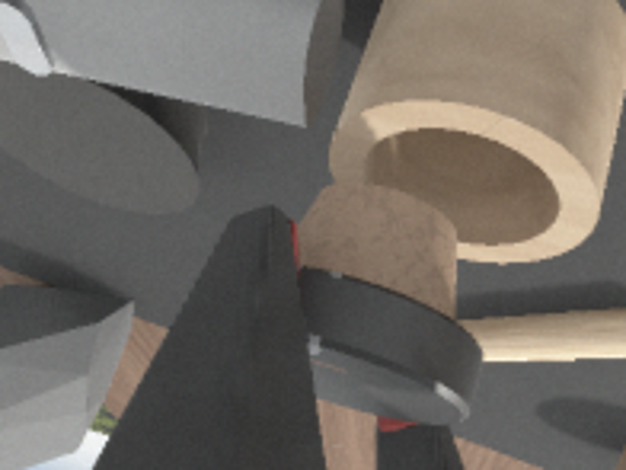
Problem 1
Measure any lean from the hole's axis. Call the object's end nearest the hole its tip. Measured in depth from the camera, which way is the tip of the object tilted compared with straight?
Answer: Toward the camera
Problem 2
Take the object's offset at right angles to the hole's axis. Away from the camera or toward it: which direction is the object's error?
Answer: Away from the camera.
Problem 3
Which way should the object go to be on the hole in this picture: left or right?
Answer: right
